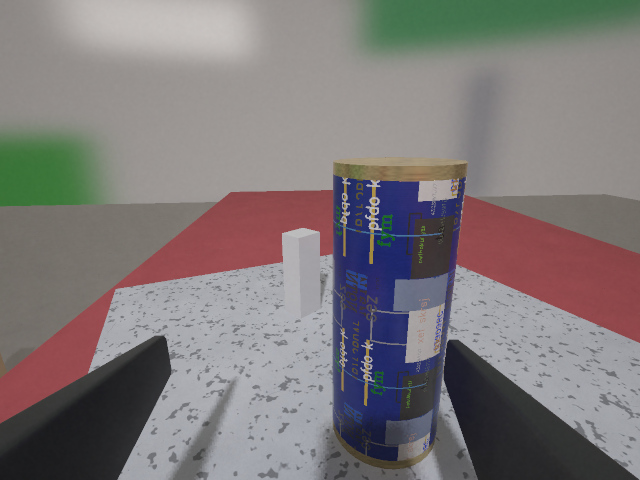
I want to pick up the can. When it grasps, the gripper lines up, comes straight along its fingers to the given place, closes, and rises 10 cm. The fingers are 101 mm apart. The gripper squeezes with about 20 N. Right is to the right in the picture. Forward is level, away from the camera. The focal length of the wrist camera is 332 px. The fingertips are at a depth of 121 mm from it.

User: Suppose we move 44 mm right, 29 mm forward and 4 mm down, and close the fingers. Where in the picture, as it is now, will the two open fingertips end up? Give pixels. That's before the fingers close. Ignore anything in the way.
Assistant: [295, 321] and [519, 323]

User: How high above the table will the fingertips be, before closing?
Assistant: 63 mm

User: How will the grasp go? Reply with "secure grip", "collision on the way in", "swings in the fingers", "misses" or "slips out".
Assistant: secure grip

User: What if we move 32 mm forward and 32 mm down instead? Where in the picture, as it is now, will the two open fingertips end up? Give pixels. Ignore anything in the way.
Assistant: [206, 369] and [414, 373]

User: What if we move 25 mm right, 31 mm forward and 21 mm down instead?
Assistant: [255, 350] and [470, 354]

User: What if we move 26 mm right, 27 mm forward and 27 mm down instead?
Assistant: [256, 367] and [474, 371]

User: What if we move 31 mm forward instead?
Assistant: [197, 312] and [420, 315]
